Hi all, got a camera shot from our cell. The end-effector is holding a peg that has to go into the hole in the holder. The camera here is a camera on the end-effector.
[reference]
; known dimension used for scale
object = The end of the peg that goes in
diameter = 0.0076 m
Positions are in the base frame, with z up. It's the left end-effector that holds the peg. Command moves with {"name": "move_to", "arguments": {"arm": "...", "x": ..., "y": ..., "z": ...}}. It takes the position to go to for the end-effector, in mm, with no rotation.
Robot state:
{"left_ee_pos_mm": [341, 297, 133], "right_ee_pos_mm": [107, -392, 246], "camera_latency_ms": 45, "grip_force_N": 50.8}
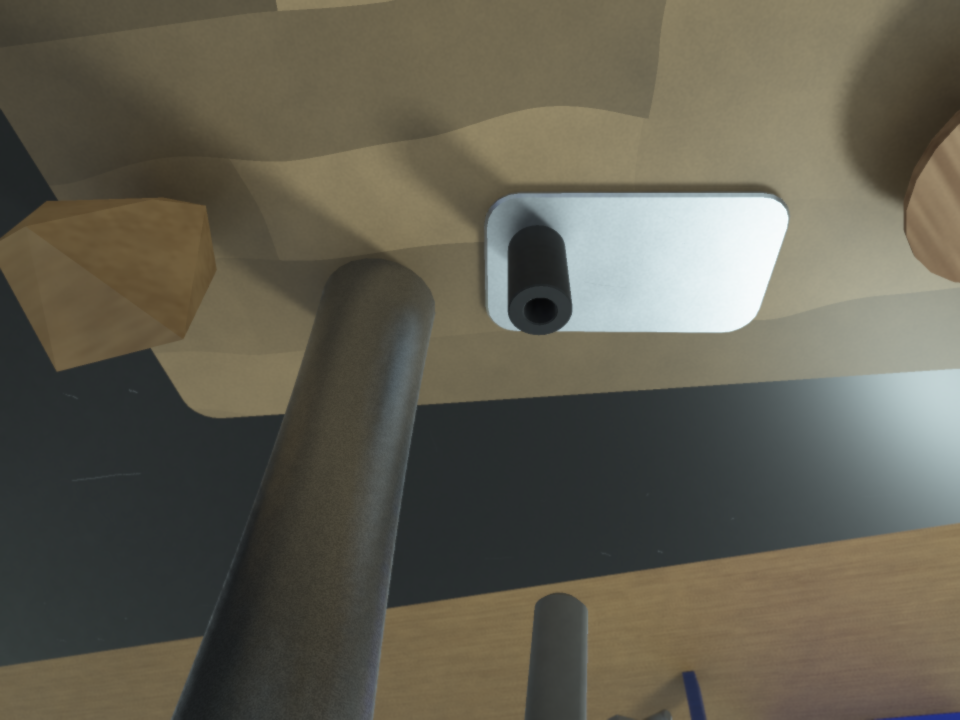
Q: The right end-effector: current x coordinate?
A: 107
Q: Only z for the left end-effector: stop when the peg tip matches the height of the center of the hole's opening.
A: {"name": "move_to", "arguments": {"arm": "left", "x": 341, "y": 297, "z": 56}}
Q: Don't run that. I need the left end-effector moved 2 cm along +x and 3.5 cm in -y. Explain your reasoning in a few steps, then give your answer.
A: Now at [341, 297, 133]
Move by [20, -35, 0]
x: 341 + 20 = 361
y: 297 - 35 = 262
z: 133 + 0 = 133
=> {"name": "move_to", "arguments": {"arm": "left", "x": 361, "y": 262, "z": 133}}
